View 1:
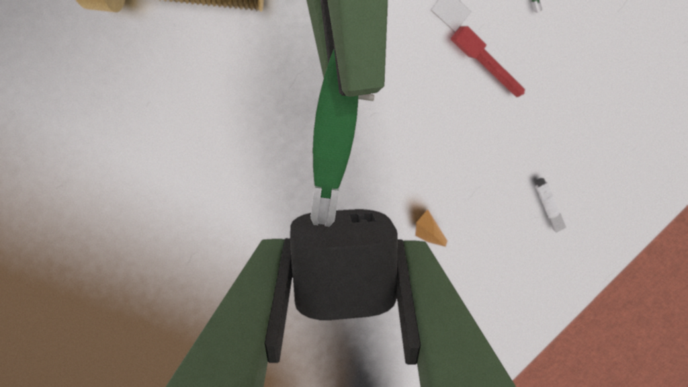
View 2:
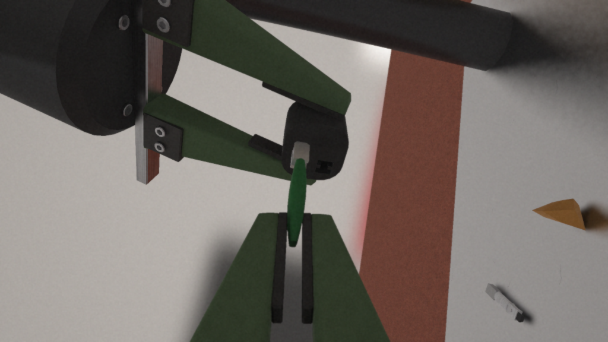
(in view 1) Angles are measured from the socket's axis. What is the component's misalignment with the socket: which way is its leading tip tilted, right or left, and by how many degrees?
Left, 10 degrees
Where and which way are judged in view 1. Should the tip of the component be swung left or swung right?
It should be swung right.
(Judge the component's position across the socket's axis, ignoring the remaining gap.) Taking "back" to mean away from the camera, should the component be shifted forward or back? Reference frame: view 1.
back
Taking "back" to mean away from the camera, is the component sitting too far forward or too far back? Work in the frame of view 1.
too far forward
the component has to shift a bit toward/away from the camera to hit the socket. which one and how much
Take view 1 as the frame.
away, 10.7 mm
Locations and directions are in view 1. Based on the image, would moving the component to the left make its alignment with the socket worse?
Yes
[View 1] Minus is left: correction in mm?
9.0 mm
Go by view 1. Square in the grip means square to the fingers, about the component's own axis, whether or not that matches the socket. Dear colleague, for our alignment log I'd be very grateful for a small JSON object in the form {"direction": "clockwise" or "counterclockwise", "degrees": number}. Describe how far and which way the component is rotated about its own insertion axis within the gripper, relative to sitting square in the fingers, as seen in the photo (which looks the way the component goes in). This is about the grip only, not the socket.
{"direction": "clockwise", "degrees": 11}
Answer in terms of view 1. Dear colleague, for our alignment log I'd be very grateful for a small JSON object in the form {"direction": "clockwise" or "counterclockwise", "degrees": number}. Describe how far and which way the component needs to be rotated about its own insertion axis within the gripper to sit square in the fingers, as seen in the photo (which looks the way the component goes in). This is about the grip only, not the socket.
{"direction": "counterclockwise", "degrees": 11}
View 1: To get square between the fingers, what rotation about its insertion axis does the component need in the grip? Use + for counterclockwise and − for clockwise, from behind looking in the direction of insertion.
11°
